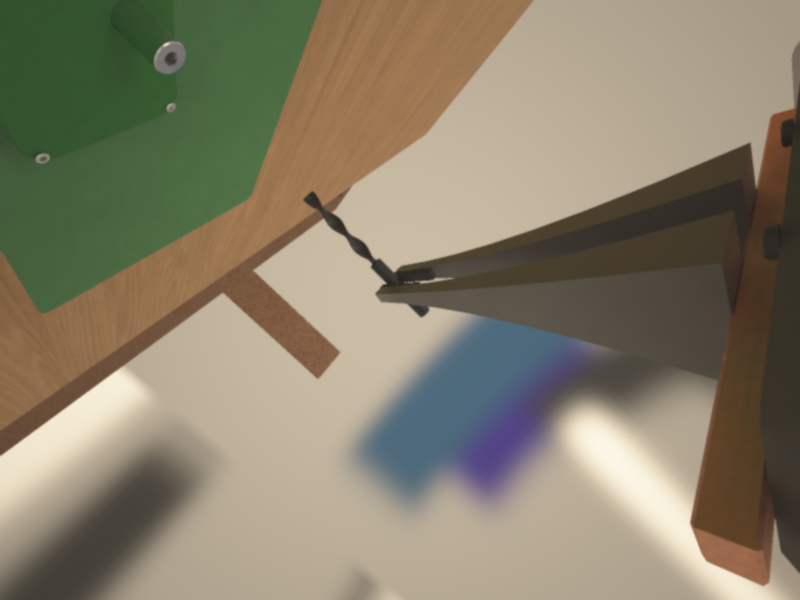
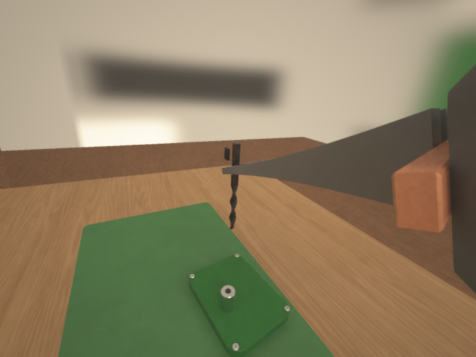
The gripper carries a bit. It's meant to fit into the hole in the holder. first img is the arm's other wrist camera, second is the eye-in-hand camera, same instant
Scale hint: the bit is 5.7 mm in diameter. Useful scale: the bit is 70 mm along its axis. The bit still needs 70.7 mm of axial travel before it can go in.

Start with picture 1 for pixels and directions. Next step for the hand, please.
It's lined up and straight, so guide it straight in.
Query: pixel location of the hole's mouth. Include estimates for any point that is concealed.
[171, 59]
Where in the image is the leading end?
[307, 195]
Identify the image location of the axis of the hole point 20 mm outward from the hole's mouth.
[211, 99]
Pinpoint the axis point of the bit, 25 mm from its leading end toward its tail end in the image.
[351, 239]
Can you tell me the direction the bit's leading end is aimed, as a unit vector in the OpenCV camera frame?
[-0.70, -0.70, -0.14]
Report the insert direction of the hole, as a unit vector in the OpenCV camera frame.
[-0.70, -0.70, -0.14]
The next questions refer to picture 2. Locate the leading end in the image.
[231, 227]
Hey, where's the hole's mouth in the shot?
[228, 291]
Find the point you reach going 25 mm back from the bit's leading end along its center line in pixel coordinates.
[233, 200]
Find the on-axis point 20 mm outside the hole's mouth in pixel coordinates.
[229, 274]
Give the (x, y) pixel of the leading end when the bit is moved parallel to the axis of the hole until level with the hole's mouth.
[228, 291]
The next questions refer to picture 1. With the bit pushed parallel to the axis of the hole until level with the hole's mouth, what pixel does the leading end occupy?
[171, 58]
